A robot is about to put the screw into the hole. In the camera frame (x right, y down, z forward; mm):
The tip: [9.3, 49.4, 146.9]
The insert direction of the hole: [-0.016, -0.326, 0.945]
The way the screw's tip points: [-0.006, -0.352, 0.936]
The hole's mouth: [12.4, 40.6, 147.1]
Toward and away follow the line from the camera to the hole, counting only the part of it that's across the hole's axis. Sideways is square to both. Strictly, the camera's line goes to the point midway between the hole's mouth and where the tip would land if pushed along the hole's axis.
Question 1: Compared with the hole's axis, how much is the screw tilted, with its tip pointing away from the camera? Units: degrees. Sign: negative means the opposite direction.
-1
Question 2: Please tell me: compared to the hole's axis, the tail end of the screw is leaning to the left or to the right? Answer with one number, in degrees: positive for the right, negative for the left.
-1
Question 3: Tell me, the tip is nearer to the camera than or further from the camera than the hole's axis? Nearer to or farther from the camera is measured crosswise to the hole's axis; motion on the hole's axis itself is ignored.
further
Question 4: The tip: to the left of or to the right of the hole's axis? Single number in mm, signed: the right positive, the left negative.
-4
